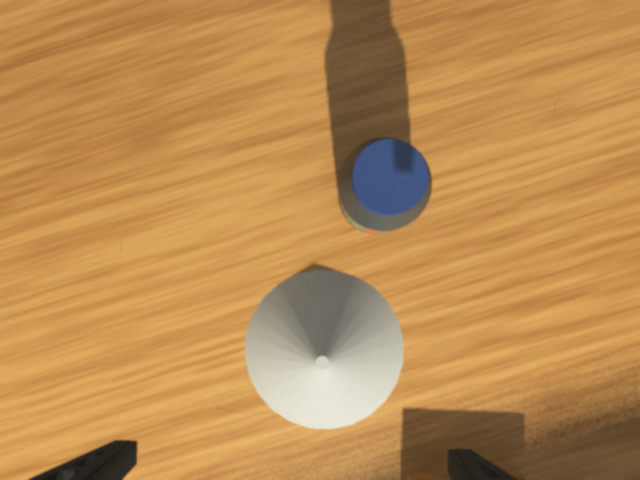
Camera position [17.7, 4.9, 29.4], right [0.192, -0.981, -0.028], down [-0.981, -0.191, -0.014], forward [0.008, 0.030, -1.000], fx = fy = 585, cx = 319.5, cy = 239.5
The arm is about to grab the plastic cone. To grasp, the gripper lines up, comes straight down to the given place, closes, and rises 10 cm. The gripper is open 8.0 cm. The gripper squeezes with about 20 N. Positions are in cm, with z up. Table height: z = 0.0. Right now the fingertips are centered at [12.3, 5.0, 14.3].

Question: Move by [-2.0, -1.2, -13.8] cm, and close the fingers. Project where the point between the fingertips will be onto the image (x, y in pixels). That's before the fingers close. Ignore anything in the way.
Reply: [327, 402]

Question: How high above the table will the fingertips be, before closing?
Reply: 0.4 cm

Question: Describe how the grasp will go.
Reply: It slips out of the fingers as they lift.
